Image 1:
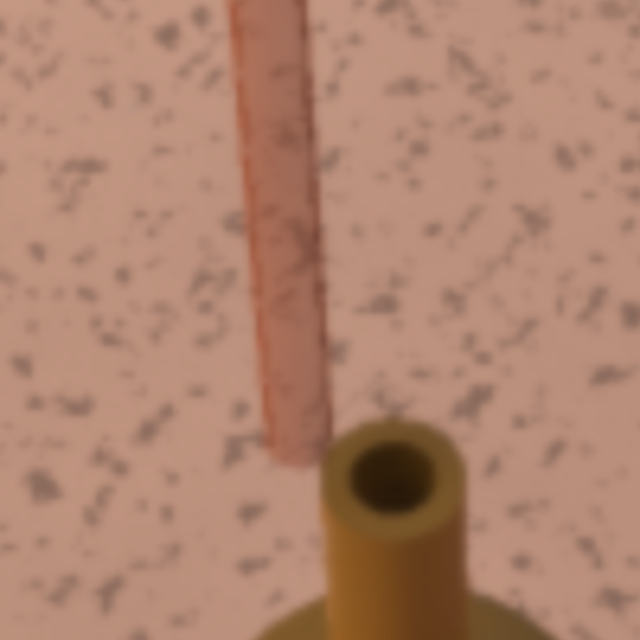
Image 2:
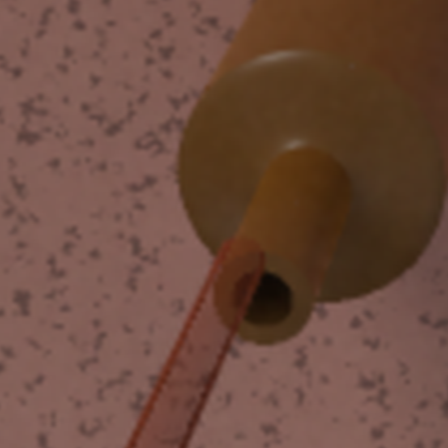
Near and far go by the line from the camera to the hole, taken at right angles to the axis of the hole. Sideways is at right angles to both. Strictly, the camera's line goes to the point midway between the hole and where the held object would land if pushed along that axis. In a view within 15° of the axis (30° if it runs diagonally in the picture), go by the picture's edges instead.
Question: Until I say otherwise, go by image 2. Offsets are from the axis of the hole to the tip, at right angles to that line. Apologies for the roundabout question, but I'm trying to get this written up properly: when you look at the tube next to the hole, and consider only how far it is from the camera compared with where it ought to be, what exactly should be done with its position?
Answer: Move it farther from the camera
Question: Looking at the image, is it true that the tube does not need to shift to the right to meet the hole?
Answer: No
